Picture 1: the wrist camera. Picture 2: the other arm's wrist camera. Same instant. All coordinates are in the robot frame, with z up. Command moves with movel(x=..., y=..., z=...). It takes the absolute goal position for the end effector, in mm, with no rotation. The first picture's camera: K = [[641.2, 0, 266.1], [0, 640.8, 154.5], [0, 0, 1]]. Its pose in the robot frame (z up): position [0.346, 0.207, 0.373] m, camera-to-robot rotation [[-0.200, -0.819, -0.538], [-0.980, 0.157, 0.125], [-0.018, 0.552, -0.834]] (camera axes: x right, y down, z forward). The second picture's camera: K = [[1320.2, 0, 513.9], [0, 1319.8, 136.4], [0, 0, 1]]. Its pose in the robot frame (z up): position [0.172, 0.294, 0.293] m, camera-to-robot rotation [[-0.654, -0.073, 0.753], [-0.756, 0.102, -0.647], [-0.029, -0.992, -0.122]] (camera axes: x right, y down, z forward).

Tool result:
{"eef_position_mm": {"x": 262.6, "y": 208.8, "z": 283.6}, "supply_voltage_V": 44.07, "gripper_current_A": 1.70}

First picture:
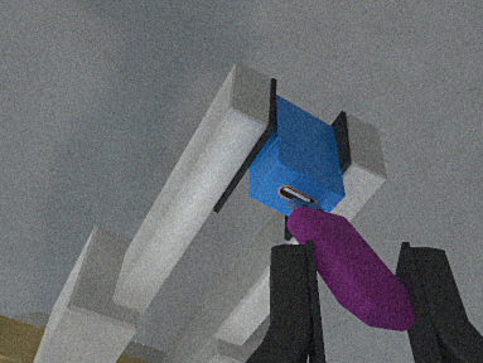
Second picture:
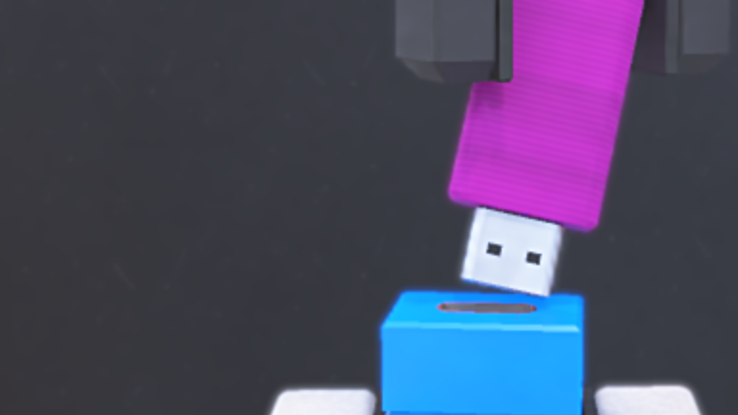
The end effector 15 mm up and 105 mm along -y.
movel(x=262.6, y=103.8, z=298.6)
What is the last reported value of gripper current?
1.70 A
